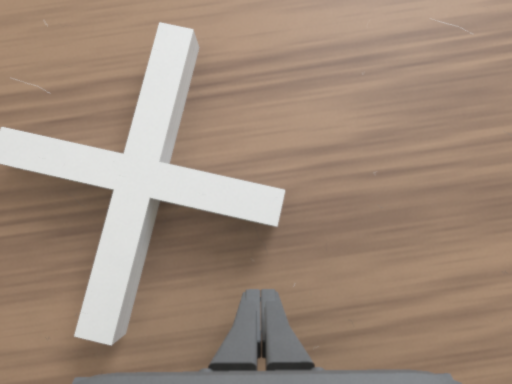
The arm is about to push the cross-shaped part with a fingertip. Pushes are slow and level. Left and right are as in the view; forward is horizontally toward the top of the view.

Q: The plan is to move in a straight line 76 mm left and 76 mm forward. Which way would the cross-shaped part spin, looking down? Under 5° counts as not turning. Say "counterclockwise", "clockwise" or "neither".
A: neither

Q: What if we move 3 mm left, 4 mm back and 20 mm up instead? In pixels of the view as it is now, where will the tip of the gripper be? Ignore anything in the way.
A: (253, 318)

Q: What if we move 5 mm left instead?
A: (248, 297)
